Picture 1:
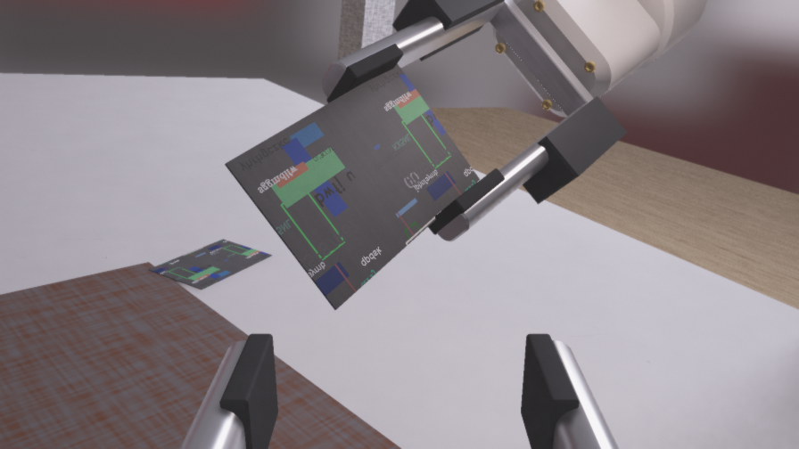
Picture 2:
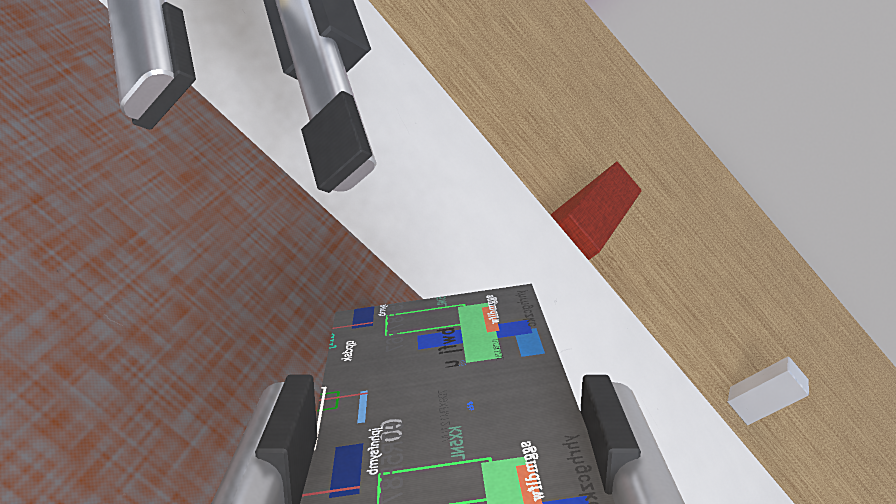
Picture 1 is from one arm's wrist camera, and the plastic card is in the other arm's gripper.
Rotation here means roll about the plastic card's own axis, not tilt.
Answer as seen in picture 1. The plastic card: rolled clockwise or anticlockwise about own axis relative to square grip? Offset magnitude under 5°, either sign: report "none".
Clockwise
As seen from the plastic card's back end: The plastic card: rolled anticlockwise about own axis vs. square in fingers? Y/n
Yes
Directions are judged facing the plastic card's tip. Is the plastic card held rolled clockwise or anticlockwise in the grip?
Clockwise
